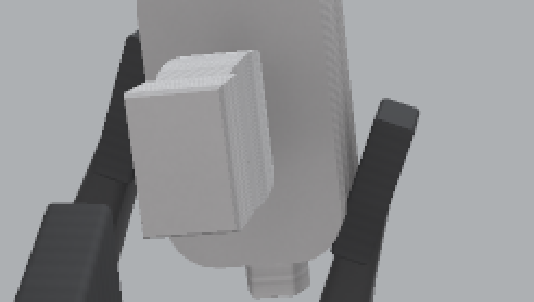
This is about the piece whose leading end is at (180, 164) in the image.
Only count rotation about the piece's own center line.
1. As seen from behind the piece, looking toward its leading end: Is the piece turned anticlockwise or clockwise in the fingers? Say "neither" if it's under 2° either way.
clockwise
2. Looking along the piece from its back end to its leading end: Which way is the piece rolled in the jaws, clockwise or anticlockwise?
clockwise
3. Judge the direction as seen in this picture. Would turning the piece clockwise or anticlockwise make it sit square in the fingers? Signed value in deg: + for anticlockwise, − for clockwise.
-24
